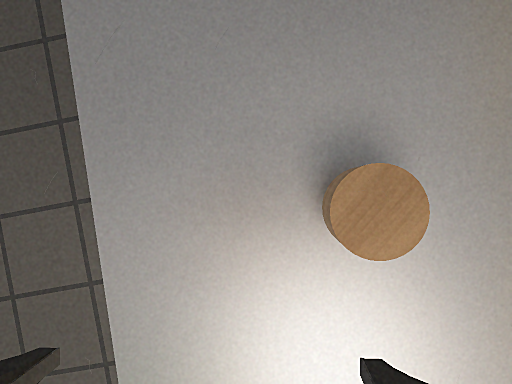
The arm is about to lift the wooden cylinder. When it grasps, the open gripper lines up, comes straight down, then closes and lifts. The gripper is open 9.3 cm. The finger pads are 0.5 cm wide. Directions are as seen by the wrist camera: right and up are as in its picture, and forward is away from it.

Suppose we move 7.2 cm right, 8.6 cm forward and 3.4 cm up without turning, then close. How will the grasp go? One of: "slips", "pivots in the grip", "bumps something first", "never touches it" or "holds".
holds

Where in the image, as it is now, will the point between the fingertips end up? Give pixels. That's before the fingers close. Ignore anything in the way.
(364, 227)

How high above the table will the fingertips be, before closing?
1.4 cm
